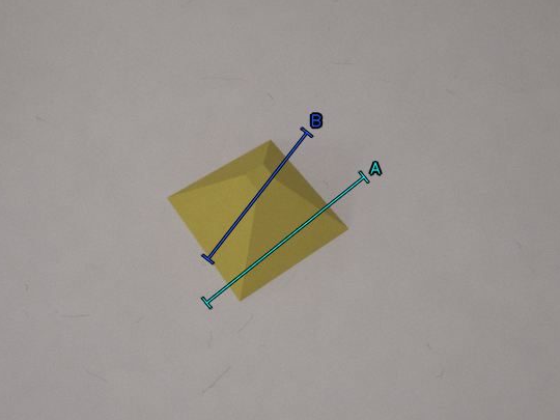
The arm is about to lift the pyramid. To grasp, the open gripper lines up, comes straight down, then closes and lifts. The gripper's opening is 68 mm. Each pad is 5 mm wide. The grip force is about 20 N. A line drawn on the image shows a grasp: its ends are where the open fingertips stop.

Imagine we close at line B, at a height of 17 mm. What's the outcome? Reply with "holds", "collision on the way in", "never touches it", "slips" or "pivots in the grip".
slips
